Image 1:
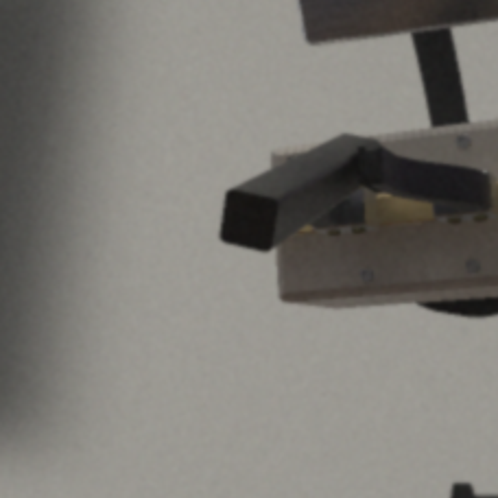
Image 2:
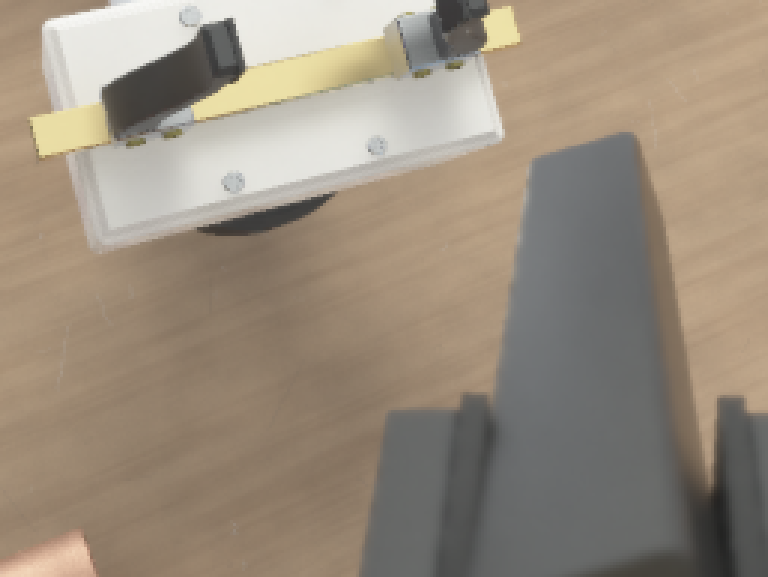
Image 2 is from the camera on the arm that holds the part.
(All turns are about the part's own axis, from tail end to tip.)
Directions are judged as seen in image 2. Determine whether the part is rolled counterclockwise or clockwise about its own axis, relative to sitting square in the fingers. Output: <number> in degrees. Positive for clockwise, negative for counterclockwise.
-18.4

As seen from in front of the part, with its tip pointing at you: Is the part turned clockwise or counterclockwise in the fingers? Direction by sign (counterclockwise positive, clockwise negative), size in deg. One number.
-18.4

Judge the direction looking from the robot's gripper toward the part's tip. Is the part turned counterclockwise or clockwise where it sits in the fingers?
counterclockwise

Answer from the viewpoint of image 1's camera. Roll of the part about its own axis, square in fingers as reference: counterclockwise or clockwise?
clockwise
